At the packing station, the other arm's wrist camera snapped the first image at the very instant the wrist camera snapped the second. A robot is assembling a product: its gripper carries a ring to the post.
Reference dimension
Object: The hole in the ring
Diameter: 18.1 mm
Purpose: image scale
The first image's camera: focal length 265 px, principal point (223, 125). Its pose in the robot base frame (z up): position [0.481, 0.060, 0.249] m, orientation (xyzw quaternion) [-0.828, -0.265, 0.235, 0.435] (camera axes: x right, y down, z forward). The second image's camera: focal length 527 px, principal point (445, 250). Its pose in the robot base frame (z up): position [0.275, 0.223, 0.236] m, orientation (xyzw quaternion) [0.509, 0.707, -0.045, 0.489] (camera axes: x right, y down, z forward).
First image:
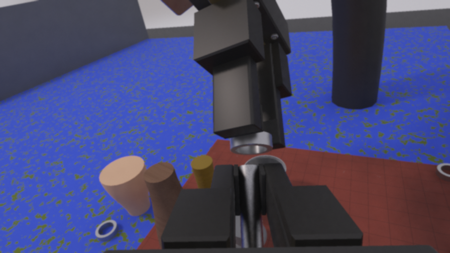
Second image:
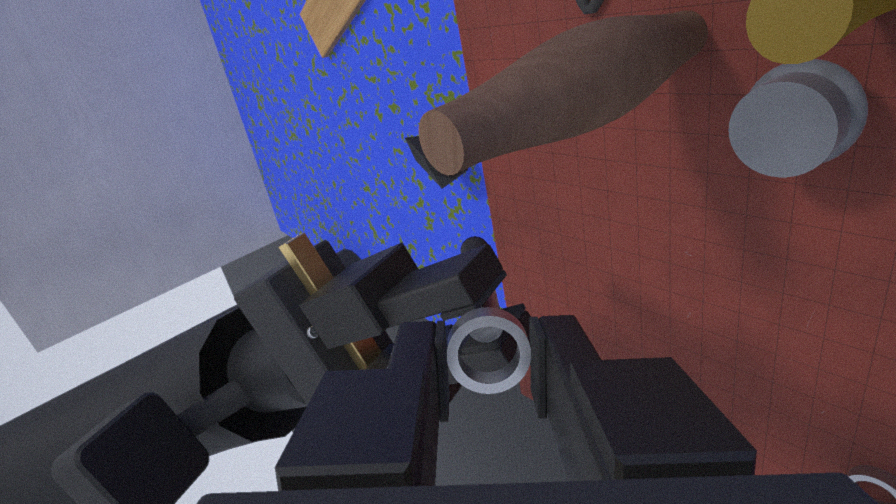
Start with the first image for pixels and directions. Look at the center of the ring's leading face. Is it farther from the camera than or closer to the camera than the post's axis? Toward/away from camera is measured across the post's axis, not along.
Closer
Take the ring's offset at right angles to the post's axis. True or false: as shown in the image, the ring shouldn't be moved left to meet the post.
False
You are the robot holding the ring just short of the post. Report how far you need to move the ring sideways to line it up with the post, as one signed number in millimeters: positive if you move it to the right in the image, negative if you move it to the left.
-2 mm
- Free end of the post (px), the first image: (248, 166)
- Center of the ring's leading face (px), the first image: (251, 150)
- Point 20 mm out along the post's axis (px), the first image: (246, 133)
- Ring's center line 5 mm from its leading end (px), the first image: (250, 141)
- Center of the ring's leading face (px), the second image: (487, 344)
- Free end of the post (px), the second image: (485, 325)
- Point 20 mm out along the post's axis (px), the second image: (488, 351)
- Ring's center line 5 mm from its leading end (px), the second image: (488, 351)
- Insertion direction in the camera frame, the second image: [0.02, -0.24, 0.97]
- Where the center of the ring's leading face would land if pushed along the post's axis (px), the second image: (485, 332)
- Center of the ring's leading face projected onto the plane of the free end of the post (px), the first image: (252, 166)
